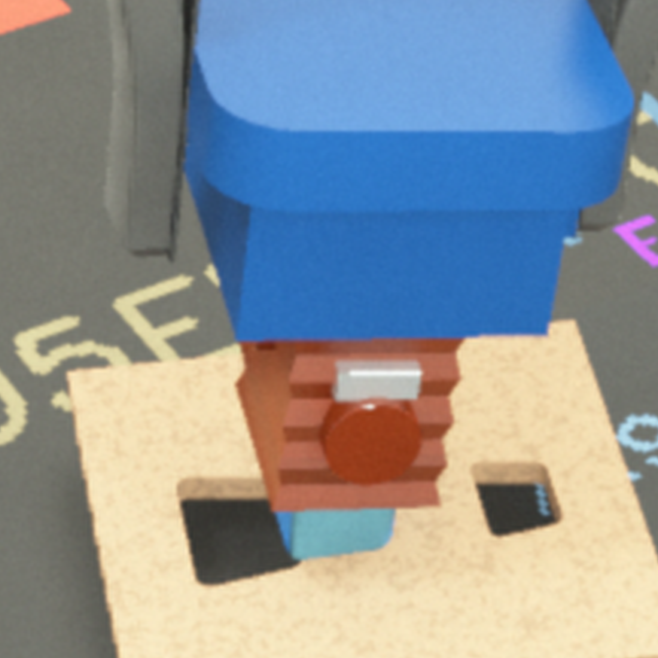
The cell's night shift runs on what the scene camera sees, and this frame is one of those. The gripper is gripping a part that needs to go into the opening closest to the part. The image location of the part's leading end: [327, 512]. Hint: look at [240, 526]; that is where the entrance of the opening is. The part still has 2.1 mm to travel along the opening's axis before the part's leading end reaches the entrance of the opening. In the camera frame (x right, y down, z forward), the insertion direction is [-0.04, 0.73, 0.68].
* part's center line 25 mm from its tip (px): [350, 335]
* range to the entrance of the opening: 42.9 cm
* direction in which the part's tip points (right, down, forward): [-0.13, 0.79, 0.59]
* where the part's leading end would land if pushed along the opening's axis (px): [327, 525]

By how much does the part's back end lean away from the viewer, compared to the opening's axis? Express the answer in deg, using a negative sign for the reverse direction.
6

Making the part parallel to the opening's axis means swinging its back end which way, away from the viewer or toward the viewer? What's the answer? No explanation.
toward
